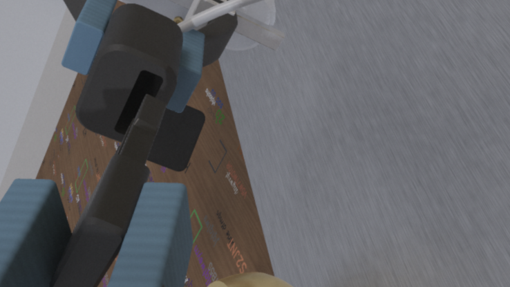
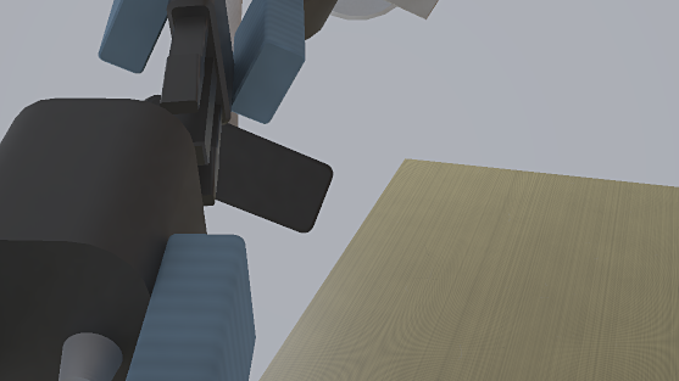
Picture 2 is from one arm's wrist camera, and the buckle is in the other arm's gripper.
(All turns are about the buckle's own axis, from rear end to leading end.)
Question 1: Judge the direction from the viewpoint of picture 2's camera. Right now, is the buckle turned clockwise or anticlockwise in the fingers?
anticlockwise
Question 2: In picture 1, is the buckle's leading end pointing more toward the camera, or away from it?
away
